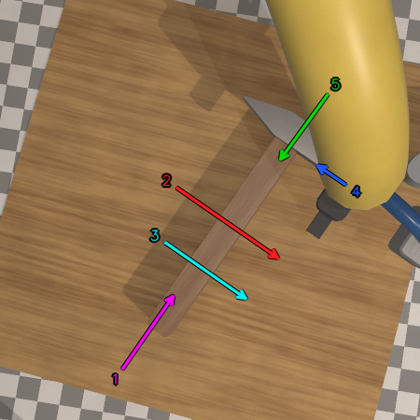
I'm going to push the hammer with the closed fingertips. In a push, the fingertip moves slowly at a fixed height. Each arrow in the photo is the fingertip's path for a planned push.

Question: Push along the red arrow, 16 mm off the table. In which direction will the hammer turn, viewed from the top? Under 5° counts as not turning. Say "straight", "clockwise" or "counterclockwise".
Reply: counterclockwise
